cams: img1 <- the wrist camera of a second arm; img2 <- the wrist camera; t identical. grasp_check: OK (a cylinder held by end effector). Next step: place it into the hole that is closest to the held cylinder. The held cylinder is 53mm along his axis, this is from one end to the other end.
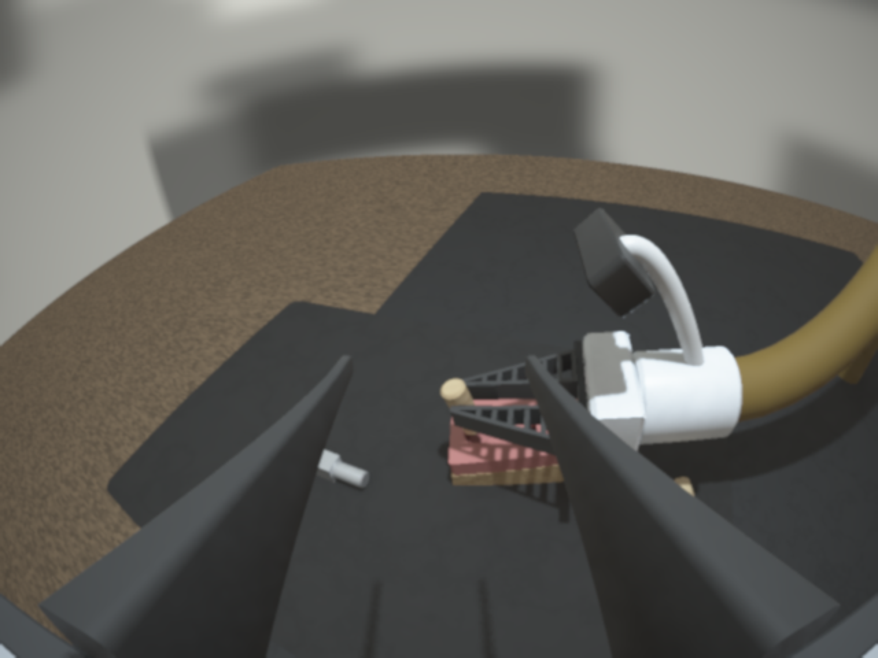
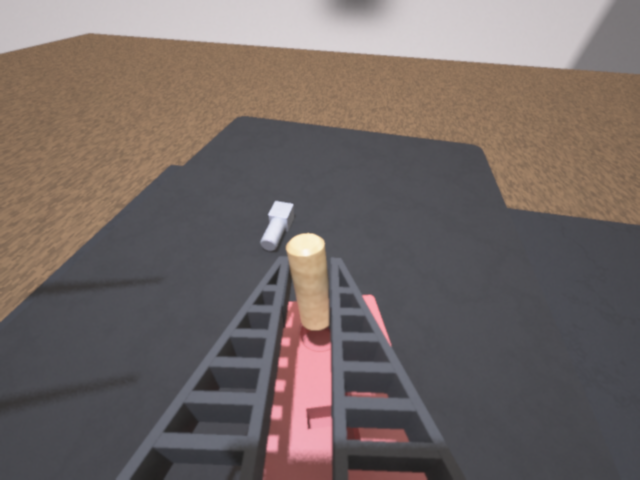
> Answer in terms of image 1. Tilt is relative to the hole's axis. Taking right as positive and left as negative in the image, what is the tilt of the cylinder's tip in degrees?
9°
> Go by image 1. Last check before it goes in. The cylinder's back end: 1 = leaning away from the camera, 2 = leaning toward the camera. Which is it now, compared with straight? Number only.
2
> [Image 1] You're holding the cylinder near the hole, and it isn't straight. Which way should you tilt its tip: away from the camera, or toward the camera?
toward
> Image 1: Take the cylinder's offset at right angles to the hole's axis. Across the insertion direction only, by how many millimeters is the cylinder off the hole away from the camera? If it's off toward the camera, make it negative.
-0.9 mm
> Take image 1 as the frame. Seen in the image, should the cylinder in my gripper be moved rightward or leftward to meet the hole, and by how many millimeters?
Rightward, 2.4 mm
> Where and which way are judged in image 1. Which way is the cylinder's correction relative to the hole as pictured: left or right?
Right
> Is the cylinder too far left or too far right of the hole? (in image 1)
left
